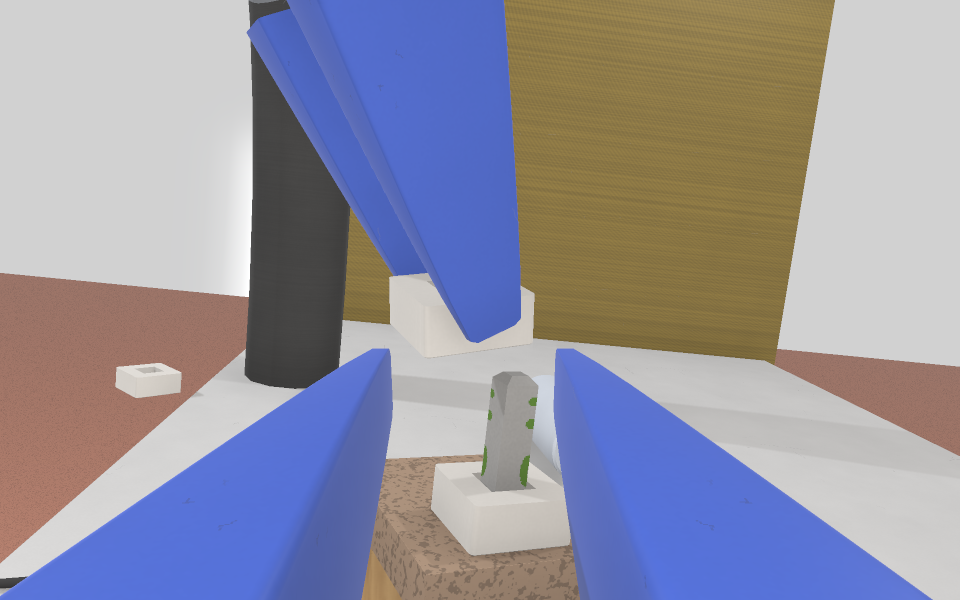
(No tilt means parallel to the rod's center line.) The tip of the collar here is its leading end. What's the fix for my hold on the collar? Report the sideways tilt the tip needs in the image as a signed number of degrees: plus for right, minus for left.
-5°

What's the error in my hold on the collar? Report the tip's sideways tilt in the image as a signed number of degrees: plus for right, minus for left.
5°

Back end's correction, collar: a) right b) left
a

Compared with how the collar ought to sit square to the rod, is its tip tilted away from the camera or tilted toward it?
Away from the camera

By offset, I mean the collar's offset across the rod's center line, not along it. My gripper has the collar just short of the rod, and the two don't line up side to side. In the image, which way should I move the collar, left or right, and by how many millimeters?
Right, 15.6 mm

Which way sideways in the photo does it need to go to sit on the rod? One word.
right

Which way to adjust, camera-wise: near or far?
Far.
